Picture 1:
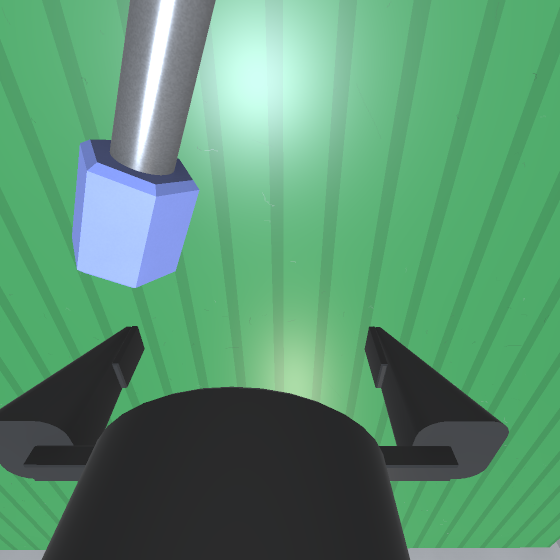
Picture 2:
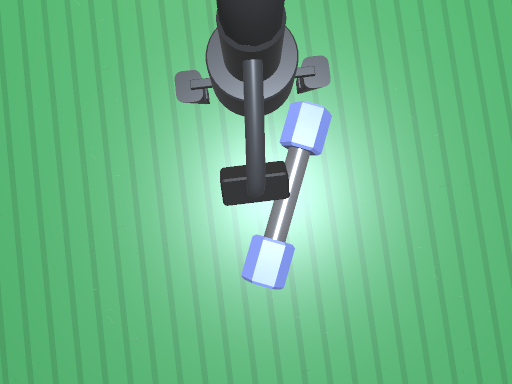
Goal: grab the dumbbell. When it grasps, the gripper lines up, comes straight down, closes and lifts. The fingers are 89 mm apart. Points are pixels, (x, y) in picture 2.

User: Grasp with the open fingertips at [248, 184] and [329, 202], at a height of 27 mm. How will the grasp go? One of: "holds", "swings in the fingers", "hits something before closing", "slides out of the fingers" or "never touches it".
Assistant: slides out of the fingers
